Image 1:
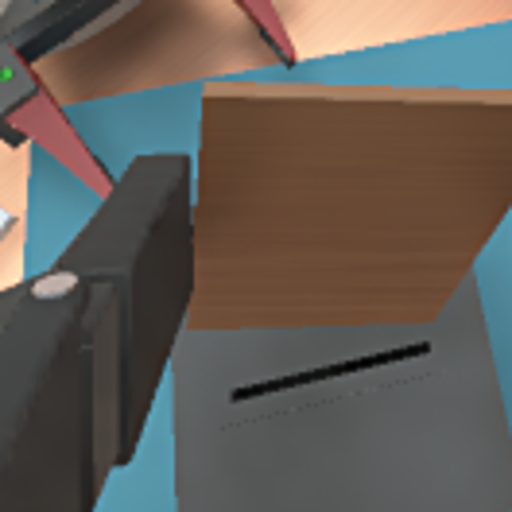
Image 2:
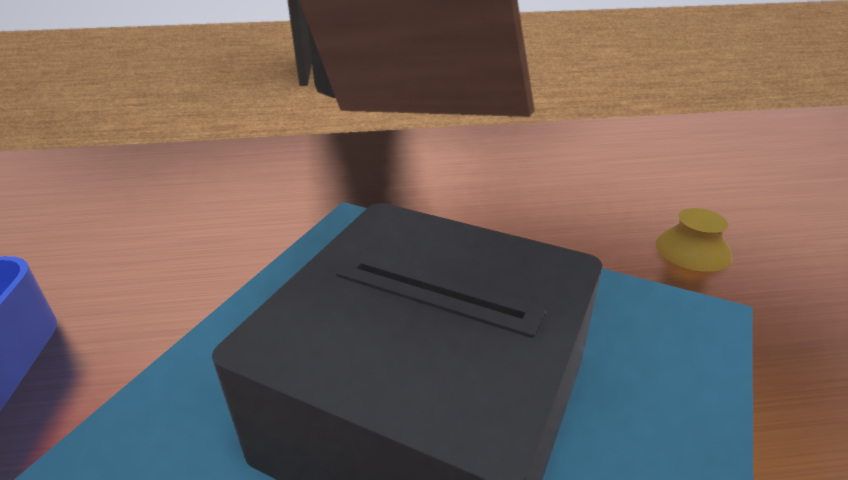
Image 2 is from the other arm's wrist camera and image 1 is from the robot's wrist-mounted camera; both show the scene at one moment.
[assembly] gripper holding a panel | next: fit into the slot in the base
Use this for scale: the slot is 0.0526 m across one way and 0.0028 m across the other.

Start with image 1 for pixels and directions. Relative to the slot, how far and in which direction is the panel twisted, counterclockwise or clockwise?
It's twisted 8° clockwise.
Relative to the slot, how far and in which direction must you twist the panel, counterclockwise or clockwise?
Twist it 8° counterclockwise.
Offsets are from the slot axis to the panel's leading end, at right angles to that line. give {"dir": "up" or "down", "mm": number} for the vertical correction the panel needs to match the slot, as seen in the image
{"dir": "down", "mm": 5.4}
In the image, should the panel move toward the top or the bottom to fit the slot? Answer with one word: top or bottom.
bottom
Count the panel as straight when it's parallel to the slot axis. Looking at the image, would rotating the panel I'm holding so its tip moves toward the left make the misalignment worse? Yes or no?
Yes
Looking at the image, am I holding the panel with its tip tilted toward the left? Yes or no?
Yes
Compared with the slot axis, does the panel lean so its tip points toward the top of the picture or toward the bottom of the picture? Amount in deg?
down, 10°
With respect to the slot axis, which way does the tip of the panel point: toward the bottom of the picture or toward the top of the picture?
down
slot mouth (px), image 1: (332, 371)
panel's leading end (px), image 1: (313, 320)
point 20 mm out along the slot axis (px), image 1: (327, 364)
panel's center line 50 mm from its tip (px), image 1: (348, 229)
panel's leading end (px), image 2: (426, 111)
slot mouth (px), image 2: (436, 289)
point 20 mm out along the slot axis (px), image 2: (436, 231)
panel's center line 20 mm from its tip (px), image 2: (401, 21)
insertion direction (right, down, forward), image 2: [0.01, 0.82, 0.57]
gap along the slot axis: 5.57 cm
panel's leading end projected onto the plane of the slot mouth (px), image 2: (427, 300)
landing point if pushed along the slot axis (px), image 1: (329, 346)
